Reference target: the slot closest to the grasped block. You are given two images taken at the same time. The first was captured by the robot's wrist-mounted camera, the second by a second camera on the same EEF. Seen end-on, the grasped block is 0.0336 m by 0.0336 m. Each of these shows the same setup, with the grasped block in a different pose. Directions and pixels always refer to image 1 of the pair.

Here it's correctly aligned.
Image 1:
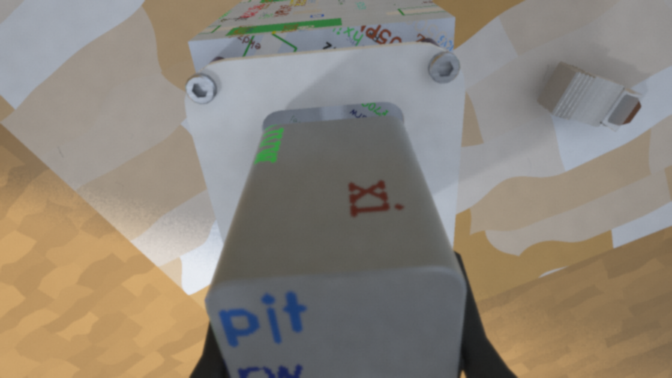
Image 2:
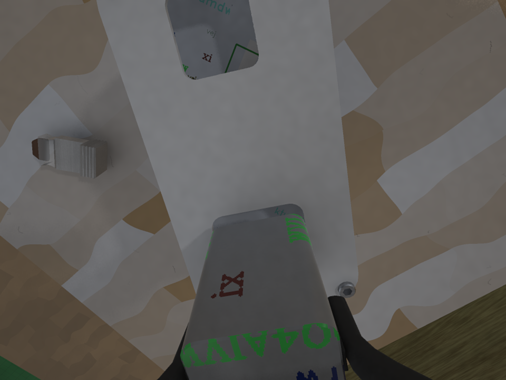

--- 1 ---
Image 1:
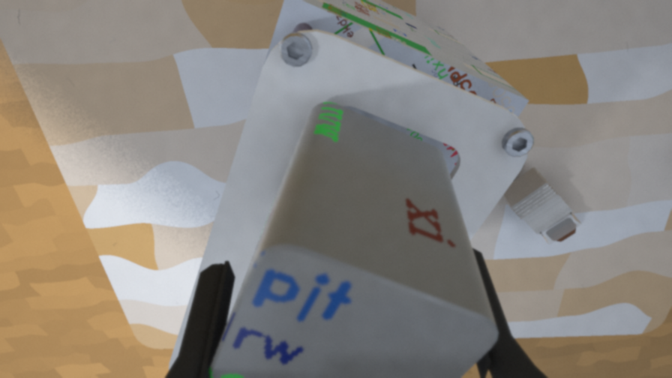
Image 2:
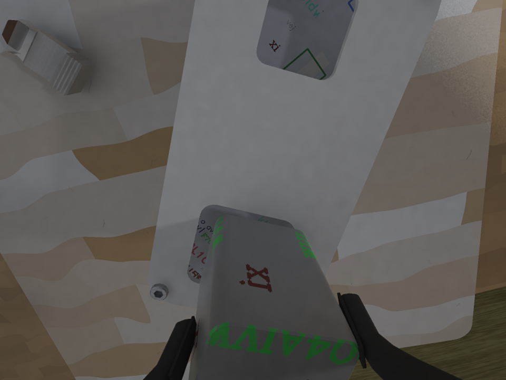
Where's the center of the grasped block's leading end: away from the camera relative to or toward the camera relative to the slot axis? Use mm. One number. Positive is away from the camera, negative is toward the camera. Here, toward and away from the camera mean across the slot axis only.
-3.0
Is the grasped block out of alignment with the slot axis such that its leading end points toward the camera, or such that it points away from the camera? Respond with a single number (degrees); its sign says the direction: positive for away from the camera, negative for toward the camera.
-1
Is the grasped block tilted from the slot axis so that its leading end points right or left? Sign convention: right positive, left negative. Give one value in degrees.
4
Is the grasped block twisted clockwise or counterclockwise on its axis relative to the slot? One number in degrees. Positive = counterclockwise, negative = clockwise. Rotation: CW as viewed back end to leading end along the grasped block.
-1
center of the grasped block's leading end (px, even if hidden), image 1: [355, 182]
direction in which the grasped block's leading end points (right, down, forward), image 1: [0.08, -0.52, 0.85]

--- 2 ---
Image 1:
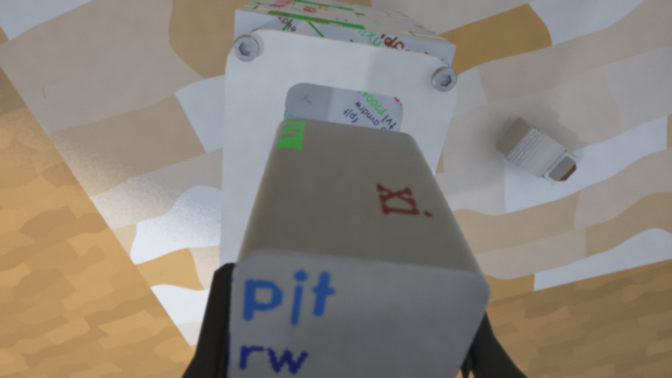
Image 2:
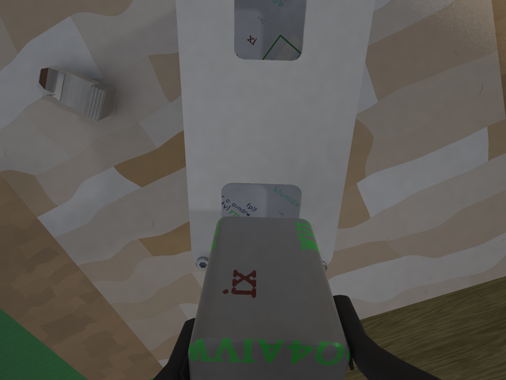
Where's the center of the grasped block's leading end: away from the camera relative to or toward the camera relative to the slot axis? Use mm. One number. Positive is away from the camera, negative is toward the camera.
0.2
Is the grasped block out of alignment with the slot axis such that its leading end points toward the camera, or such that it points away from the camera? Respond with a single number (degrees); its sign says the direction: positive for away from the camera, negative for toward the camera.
0
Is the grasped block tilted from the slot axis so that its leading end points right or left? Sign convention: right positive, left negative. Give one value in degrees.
0
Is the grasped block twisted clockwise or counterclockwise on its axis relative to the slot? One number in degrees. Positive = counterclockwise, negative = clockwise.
0
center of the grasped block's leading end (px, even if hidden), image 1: [339, 188]
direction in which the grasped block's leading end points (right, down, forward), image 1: [-0.02, -0.47, 0.88]

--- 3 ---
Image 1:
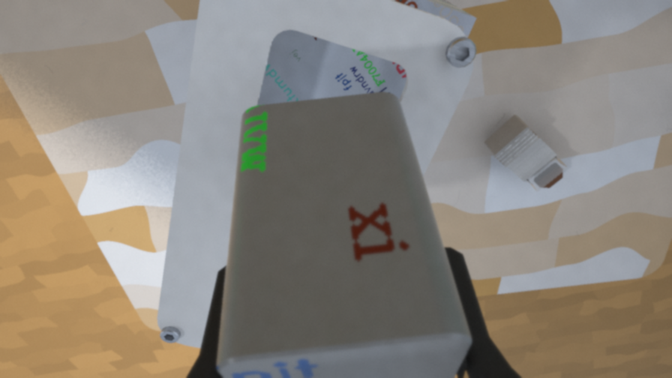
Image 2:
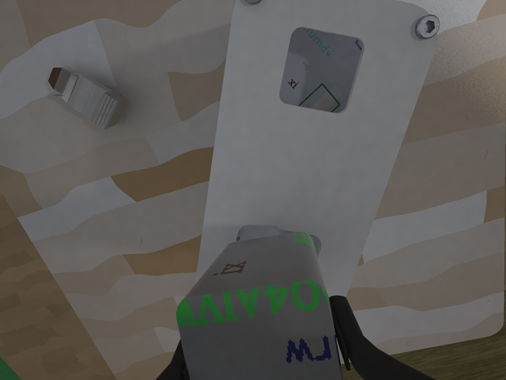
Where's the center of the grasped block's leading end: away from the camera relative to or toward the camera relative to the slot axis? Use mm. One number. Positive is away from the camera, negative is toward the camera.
4.4
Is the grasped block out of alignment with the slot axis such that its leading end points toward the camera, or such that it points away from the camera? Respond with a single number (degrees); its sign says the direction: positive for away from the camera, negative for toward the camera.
-18
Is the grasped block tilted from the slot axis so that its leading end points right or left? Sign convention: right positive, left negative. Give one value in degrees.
-5
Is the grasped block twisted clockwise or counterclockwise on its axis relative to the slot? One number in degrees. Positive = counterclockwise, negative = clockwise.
22
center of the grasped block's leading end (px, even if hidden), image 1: [326, 156]
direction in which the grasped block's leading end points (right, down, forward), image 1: [-0.08, -0.76, 0.65]

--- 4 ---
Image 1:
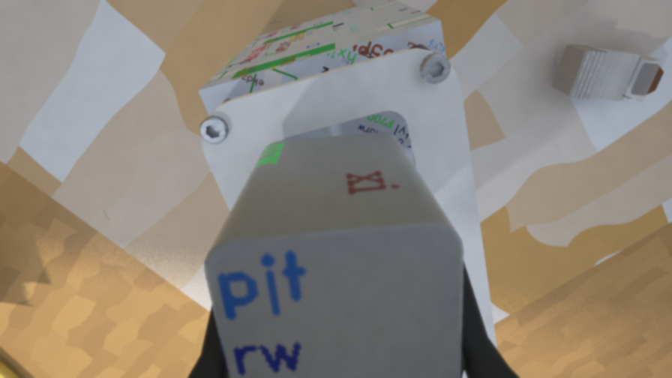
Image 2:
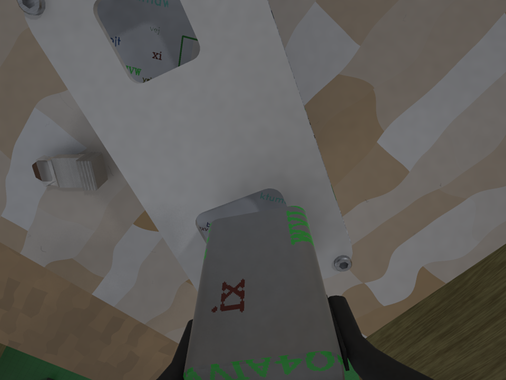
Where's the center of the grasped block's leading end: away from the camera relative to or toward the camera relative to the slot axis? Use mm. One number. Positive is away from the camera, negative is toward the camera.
0.3
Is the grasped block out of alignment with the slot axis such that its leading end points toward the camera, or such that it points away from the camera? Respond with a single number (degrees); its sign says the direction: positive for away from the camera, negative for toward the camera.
7
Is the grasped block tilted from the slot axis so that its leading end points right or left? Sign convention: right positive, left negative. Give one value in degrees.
-1
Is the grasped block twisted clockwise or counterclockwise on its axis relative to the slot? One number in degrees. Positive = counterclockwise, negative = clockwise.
-11
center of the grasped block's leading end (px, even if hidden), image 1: [335, 201]
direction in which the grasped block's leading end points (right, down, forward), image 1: [-0.02, -0.36, 0.93]

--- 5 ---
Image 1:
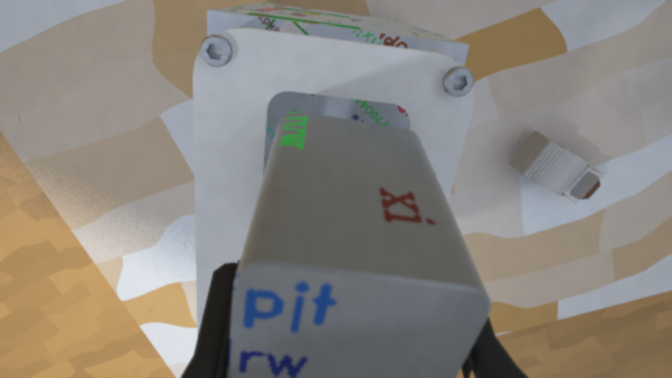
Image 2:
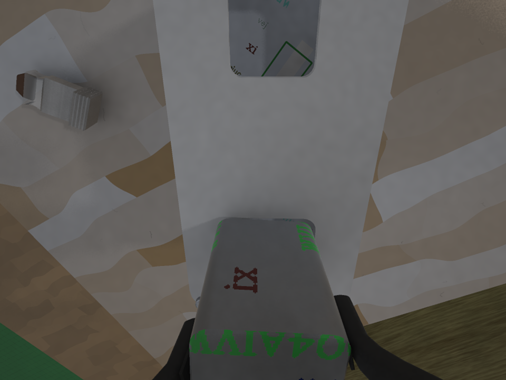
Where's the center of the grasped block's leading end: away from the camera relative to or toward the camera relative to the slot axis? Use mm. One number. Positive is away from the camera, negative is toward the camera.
2.7
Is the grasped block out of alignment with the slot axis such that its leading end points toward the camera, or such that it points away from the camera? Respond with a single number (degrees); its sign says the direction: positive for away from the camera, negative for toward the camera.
-6
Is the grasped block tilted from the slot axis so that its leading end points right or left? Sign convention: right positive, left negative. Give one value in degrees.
1
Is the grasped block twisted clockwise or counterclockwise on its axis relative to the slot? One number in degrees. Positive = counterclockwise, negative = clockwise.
-3
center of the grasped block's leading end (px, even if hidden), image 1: [340, 183]
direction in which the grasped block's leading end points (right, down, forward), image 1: [-0.01, -0.52, 0.85]
